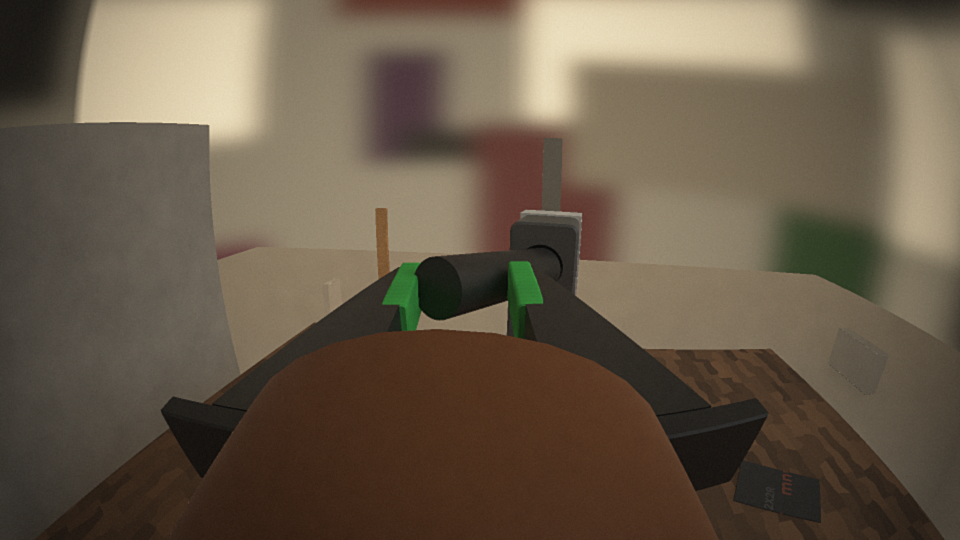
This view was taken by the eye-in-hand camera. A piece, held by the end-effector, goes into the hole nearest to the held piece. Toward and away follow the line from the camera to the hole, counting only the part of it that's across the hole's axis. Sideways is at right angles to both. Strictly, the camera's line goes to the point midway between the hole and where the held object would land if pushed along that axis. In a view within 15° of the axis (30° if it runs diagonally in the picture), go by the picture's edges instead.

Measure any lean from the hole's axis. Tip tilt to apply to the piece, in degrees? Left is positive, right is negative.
+19°
